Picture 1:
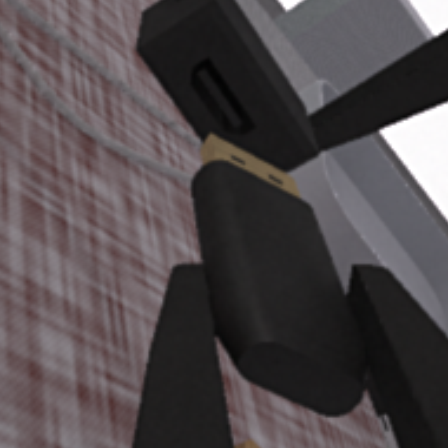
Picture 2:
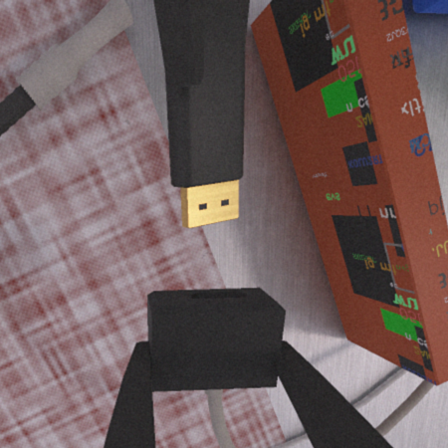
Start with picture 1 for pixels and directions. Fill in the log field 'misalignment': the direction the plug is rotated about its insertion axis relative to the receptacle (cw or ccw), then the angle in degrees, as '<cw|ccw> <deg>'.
ccw 24

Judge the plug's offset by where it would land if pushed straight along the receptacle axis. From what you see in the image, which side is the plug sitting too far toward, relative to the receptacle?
The right

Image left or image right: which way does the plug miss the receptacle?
Image right

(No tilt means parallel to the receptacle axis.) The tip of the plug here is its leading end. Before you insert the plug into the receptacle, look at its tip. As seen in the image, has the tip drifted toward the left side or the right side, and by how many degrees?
The left side, 4 degrees

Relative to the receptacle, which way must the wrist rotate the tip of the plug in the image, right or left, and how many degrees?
Right, 4 degrees

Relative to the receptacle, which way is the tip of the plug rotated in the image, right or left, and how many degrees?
Left, 4 degrees

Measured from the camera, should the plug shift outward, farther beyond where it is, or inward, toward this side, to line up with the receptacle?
Inward

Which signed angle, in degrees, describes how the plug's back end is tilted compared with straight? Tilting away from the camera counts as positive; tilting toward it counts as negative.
+2°

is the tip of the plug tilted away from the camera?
no

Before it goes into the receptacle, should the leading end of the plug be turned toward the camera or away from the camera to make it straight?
away
